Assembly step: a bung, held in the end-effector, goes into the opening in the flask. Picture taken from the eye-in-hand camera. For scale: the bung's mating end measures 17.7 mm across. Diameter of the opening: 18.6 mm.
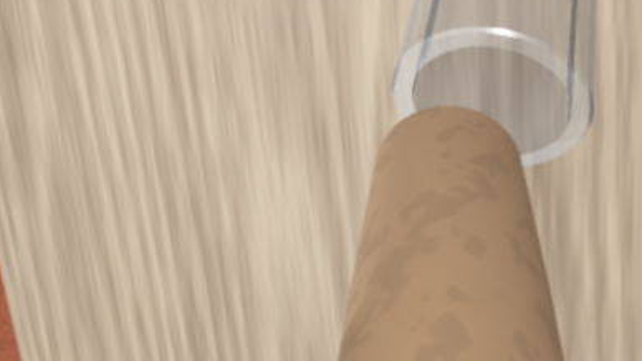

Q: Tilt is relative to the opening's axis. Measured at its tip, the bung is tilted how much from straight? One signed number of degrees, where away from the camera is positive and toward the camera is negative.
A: +20°
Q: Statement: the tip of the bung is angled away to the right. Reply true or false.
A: false
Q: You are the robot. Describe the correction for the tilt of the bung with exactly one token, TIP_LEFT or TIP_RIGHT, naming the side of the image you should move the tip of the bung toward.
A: TIP_RIGHT
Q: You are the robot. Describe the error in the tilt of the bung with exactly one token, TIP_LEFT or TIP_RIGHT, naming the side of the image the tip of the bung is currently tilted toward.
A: TIP_LEFT
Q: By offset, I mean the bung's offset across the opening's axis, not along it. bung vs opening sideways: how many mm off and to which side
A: 3.5 mm, left
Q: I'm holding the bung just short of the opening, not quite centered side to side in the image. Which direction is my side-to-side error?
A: Leftward.
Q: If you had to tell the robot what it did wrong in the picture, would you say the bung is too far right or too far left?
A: I'd say it's too far left.
